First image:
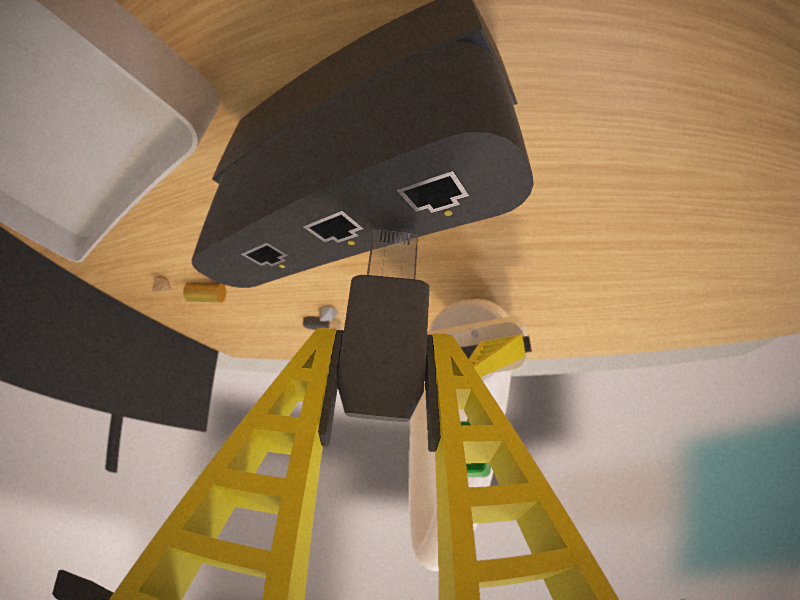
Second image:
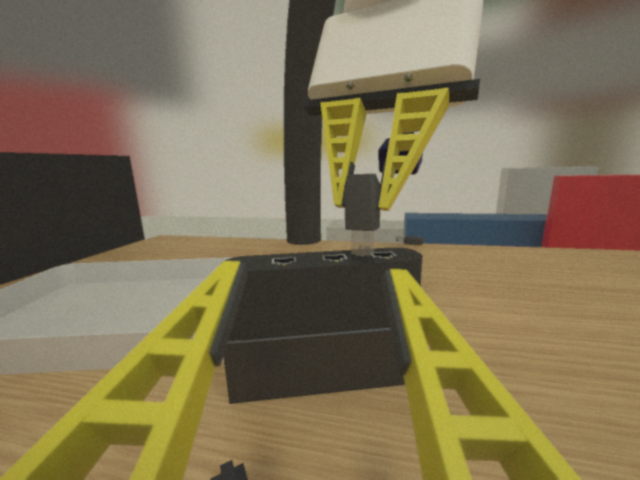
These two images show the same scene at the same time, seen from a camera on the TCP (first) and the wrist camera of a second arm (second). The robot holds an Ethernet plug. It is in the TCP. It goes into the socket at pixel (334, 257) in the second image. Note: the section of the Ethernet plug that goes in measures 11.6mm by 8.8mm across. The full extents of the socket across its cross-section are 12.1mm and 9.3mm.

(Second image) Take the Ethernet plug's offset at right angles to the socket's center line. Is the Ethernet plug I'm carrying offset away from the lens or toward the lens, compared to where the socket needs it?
It's offset toward the lens.
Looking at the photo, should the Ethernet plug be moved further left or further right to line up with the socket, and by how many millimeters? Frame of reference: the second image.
Further left, 16.9 mm
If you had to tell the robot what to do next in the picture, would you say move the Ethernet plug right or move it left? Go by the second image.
I'd say move it left.
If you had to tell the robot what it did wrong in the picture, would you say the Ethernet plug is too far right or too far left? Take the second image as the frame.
I'd say it's too far right.
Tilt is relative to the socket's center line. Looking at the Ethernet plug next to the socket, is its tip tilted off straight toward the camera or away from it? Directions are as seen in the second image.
Its tip is tilted off toward the camera.
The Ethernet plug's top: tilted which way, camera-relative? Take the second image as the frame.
Away from the camera.
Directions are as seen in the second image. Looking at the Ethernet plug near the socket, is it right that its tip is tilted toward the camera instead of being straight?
Yes
